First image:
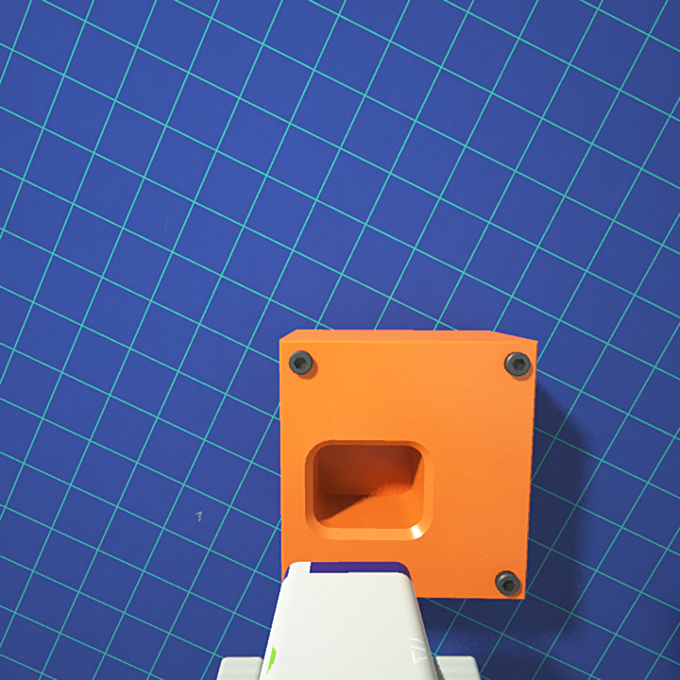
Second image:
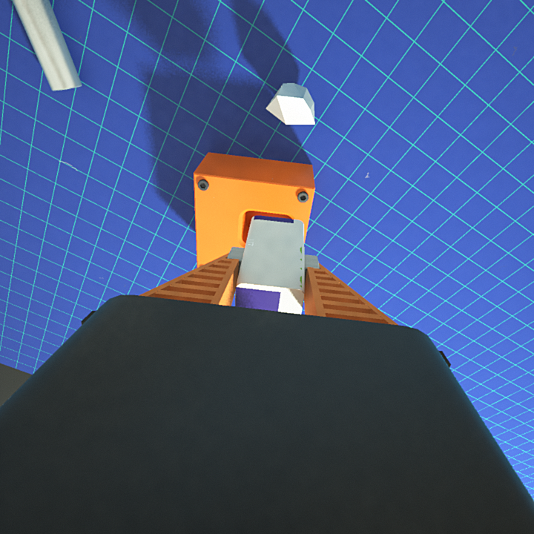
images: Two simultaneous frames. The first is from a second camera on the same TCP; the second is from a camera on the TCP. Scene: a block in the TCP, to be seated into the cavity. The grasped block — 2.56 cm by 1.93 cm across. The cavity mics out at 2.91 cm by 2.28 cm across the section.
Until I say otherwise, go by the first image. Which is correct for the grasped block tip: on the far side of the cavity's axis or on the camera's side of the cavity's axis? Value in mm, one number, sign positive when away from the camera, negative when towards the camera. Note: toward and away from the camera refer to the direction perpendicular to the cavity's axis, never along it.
13
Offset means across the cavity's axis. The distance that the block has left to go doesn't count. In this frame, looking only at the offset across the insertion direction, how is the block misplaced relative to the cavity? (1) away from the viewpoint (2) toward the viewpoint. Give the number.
1
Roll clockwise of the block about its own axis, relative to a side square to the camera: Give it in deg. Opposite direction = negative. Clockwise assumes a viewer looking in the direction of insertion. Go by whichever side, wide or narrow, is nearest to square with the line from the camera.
0
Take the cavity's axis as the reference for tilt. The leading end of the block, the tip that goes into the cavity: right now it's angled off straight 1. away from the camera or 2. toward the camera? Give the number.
1
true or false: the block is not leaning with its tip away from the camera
false
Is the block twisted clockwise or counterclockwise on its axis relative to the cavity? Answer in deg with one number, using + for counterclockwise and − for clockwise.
1
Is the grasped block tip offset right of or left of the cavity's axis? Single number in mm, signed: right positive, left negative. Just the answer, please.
-6
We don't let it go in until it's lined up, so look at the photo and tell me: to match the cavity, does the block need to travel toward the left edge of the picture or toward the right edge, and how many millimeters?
Toward the right edge, 6 mm
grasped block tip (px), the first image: (347, 607)
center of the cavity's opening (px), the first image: (368, 490)
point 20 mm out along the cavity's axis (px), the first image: (373, 534)
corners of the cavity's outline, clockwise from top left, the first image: (312, 447), (426, 448), (424, 533), (312, 532)
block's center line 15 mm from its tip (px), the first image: (348, 668)
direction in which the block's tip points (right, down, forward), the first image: [0.01, -0.04, 1.00]
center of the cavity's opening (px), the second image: (266, 231)
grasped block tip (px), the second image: (276, 234)
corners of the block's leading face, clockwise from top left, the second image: (251, 214), (305, 220), (299, 252), (249, 247)
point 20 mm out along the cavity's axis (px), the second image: (263, 250)
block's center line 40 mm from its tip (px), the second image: (270, 289)
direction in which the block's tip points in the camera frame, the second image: [0.08, -0.63, 0.77]
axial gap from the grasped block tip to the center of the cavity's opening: 24 mm
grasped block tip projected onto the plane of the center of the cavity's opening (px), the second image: (278, 212)
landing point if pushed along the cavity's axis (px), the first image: (347, 539)
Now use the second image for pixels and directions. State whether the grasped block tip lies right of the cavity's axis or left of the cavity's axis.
right
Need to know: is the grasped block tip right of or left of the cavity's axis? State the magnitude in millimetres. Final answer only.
right, 5 mm
